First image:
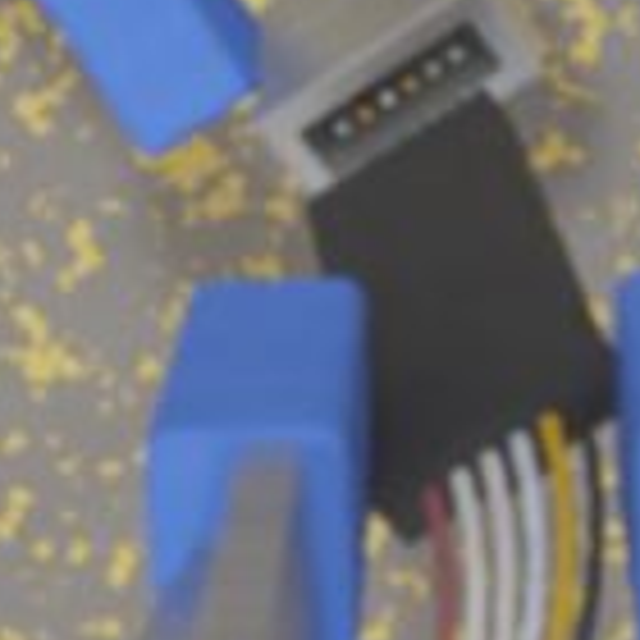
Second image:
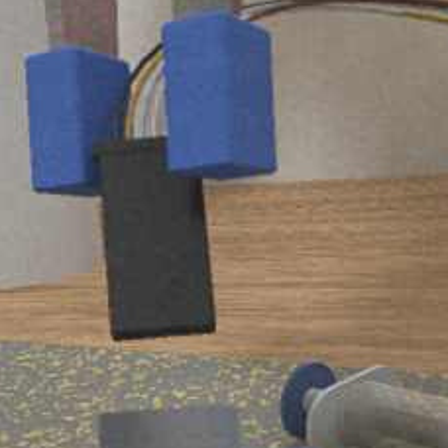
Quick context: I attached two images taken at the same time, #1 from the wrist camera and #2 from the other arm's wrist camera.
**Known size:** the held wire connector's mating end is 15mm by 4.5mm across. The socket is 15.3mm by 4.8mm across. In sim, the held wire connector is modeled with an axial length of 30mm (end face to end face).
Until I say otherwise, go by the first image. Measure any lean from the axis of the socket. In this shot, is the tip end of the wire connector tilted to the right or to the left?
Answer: It's tilted to the left.
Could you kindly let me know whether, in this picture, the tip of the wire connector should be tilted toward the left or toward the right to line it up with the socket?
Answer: The tip should be tilted toward the right.
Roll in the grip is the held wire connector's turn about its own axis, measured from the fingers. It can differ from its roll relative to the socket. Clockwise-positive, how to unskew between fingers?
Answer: +30.3°
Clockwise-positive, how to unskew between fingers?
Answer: +30.3°
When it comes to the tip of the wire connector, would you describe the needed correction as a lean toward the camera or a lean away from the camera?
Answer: Away
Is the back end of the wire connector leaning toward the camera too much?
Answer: No
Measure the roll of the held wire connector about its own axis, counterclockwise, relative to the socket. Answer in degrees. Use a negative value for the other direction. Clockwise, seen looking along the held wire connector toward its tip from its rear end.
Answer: -1.1
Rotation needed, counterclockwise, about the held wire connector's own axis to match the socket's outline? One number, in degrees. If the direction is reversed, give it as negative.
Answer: 1.1
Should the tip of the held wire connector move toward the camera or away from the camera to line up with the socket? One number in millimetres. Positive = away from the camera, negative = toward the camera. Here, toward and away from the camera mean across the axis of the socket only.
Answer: 0.0
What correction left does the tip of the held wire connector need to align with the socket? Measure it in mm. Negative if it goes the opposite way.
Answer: 0.1
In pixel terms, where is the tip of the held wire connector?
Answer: (409, 162)
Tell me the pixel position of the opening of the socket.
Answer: (400, 100)
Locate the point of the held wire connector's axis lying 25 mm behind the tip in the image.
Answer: (486, 396)
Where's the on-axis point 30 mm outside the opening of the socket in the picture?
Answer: (423, 300)
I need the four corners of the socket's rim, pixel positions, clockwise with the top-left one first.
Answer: (294, 132), (469, 17), (506, 67), (332, 181)
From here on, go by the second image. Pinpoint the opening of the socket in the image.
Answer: (168, 408)
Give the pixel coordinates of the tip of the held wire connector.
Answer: (163, 333)
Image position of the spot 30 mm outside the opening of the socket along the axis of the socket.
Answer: (157, 199)
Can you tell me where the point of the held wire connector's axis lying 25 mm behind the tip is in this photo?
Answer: (150, 173)
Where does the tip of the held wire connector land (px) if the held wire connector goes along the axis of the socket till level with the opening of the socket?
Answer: (167, 408)
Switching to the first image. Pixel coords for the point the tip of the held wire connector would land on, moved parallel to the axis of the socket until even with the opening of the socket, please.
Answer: (401, 100)
